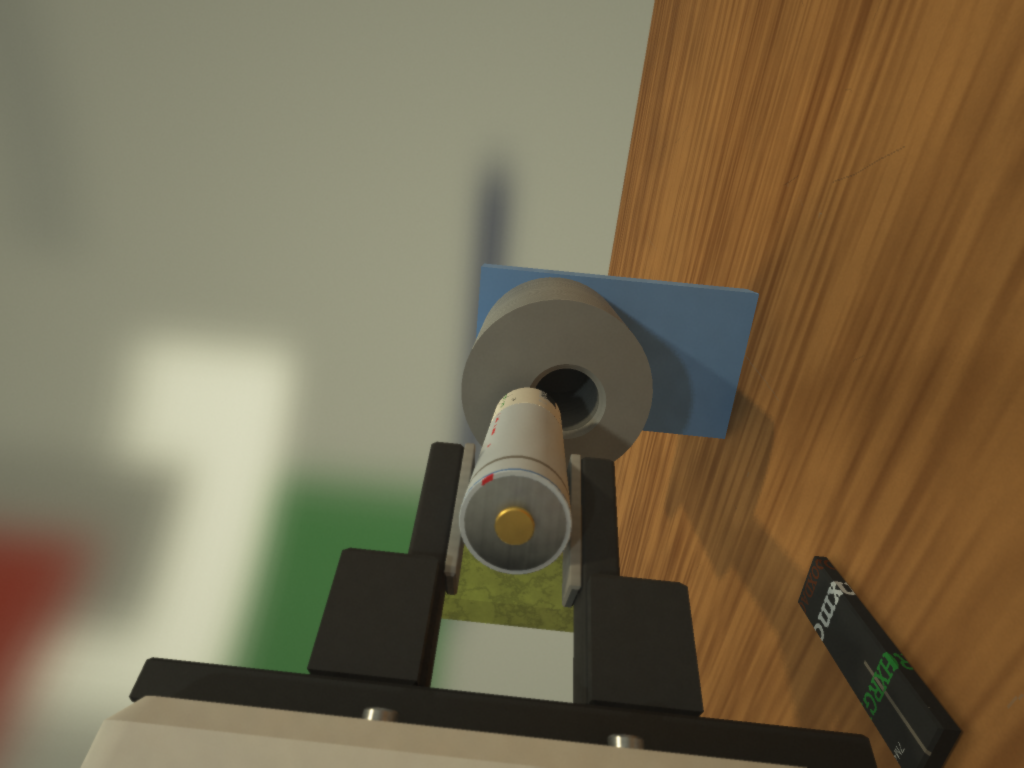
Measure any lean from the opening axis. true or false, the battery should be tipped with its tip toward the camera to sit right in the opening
true

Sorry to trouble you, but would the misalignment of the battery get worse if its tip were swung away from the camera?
Yes

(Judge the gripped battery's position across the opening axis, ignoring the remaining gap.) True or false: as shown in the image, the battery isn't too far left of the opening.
False

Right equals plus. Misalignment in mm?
-13 mm

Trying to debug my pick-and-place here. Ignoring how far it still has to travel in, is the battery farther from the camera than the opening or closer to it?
Farther
